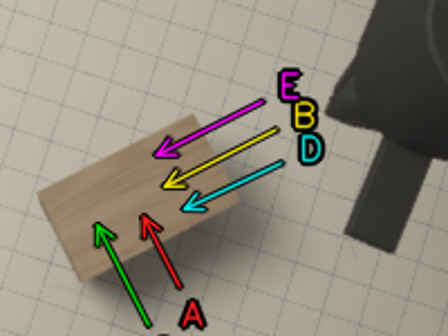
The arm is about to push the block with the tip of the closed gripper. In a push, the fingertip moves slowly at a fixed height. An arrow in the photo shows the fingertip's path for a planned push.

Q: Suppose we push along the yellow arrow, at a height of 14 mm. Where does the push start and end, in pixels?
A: From [276, 129] to [164, 186]

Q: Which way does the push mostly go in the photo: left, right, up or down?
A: left

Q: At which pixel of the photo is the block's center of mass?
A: [133, 201]

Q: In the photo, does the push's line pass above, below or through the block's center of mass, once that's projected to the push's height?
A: Through it

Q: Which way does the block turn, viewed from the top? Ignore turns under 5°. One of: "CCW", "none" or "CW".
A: none
